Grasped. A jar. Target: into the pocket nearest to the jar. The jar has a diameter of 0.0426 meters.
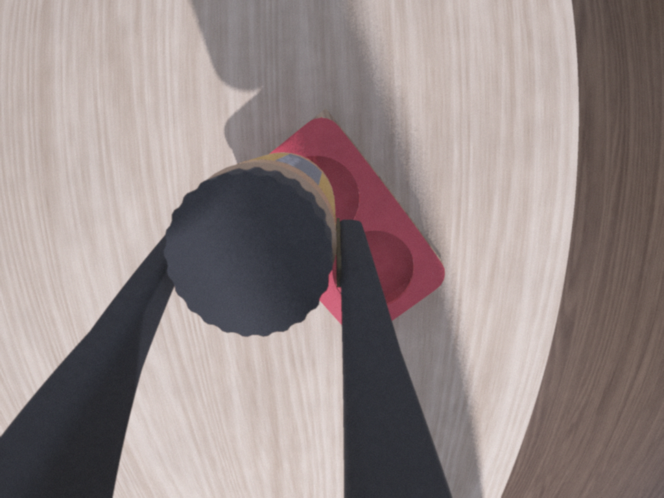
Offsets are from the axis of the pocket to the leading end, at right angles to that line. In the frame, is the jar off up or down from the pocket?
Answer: up
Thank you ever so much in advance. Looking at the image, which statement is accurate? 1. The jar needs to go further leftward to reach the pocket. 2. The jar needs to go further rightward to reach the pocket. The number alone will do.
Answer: 2
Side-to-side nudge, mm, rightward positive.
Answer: 12.2 mm
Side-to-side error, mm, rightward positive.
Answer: -12.2 mm
